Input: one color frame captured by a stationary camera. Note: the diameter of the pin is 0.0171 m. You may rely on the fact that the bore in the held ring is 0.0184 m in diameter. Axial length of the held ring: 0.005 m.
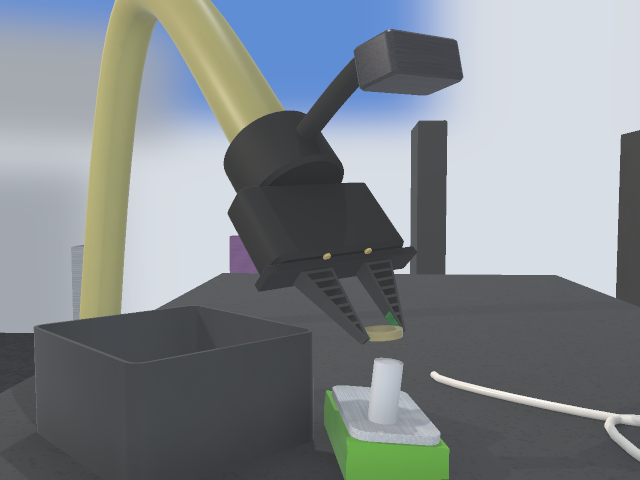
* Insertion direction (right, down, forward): [-0.11, 0.99, 0.06]

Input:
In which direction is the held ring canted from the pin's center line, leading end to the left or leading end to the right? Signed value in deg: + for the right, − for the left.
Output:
10

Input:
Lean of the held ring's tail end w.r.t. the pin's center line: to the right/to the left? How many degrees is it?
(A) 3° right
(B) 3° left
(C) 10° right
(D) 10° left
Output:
D
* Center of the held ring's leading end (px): [381, 336]

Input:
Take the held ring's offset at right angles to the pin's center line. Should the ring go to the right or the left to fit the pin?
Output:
It should go to the right.

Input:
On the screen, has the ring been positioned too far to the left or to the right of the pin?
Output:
It has been positioned too far to the left.

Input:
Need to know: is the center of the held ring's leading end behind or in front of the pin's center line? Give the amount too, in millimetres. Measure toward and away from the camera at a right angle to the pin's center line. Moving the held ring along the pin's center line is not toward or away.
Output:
Can't tell exactly from this view: probably between 1.0 mm in front and 11.0 mm behind. I'd look again from closer, or from another side.
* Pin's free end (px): [388, 361]
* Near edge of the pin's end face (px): [388, 364]
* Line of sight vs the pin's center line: 78°
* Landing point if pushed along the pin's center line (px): [379, 357]
